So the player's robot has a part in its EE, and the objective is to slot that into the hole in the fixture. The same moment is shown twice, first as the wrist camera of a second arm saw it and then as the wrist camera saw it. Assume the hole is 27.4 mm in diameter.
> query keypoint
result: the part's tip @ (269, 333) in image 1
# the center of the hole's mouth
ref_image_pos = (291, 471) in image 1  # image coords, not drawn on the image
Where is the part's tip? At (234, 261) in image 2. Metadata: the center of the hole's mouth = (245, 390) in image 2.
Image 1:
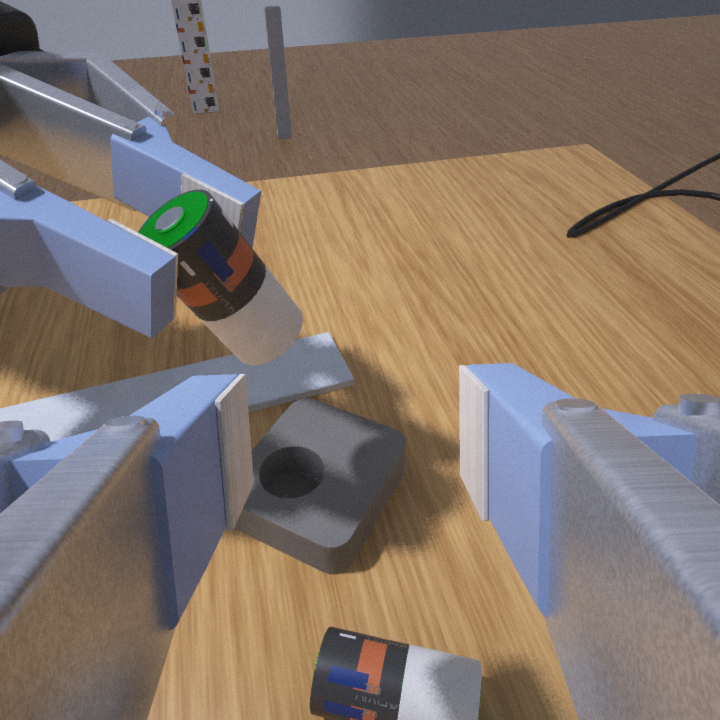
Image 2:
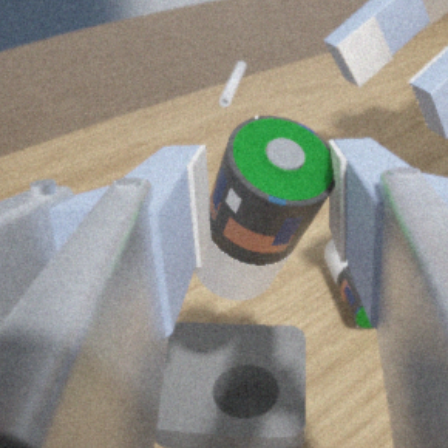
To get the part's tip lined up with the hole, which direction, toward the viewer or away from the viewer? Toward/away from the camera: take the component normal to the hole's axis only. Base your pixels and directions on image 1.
Away
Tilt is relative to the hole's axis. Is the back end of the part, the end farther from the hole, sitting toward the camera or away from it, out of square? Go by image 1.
Toward the camera
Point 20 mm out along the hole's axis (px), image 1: (287, 439)
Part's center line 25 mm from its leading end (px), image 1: (225, 283)
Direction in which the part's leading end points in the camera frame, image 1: [0.43, 0.57, 0.70]
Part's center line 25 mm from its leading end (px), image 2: (255, 217)
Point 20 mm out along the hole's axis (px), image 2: (241, 363)
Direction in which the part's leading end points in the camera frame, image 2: [-0.28, 0.66, 0.70]
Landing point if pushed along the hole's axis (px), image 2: (250, 390)
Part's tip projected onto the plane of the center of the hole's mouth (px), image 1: (289, 474)
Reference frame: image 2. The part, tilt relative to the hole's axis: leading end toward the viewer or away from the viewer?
Away
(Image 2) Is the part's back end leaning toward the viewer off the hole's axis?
Yes
